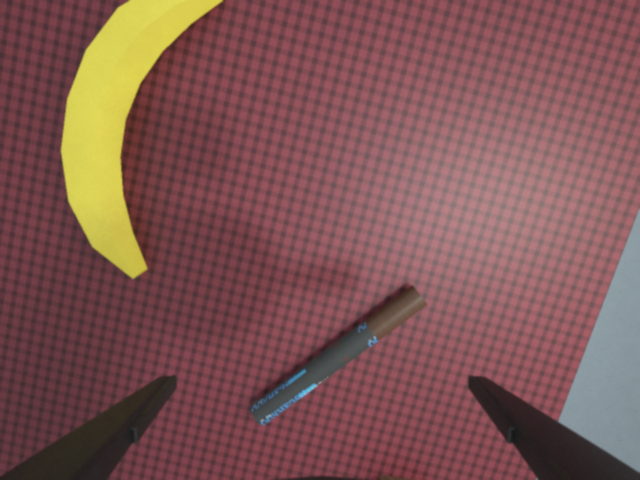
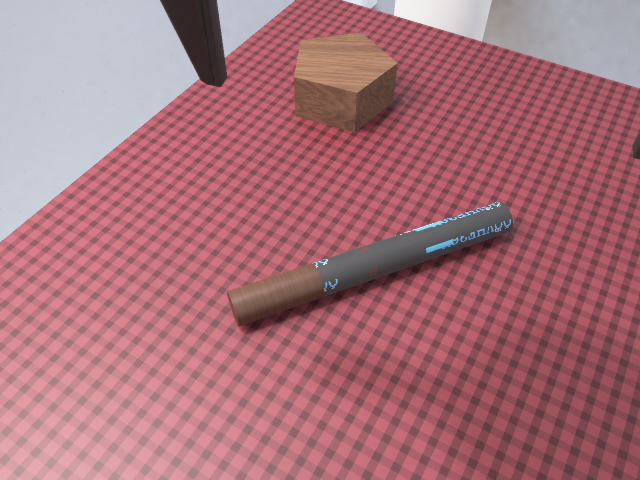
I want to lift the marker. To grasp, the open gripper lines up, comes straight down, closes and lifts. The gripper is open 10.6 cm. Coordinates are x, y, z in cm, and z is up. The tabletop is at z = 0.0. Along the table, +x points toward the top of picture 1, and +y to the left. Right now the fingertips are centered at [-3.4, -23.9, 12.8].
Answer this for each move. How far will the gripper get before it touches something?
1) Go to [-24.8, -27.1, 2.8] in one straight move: All the way
